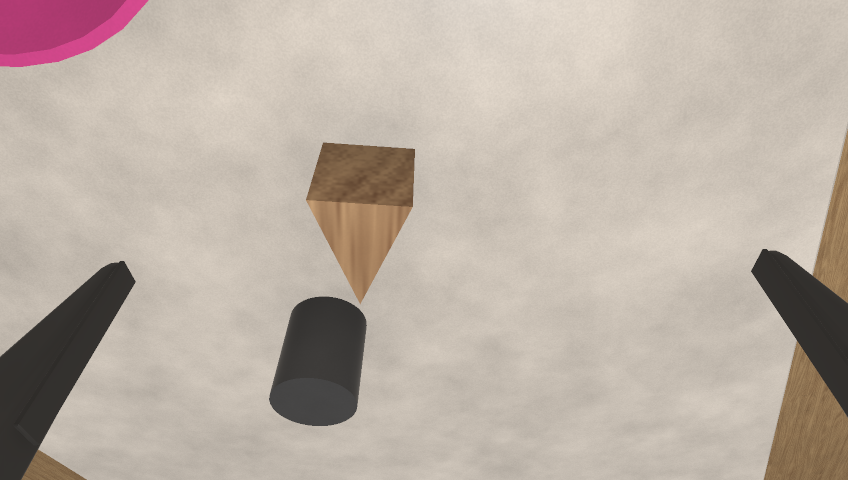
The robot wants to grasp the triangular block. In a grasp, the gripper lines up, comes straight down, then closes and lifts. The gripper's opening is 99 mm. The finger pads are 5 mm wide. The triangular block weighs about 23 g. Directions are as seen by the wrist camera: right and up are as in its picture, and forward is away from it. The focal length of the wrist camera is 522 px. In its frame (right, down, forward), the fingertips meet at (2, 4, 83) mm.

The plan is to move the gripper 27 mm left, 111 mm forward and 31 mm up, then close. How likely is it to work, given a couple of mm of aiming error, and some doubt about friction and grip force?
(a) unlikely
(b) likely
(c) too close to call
a

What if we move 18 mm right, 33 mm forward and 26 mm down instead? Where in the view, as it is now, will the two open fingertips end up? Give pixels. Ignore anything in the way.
(292, 380) and (742, 375)

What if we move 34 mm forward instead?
(215, 262) and (657, 254)
